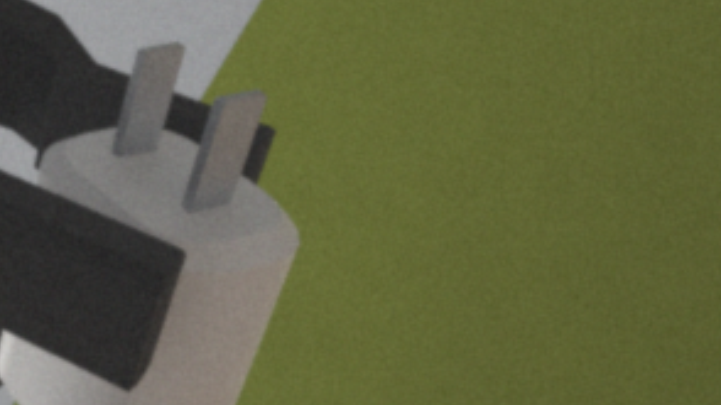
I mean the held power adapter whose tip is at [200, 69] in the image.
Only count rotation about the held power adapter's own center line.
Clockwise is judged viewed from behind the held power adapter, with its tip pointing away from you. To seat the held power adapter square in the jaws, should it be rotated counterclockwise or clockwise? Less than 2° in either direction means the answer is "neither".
Clockwise

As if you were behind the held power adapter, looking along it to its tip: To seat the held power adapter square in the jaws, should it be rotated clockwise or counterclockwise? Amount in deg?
Clockwise, 29°

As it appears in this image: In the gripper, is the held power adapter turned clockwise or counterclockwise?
Clockwise
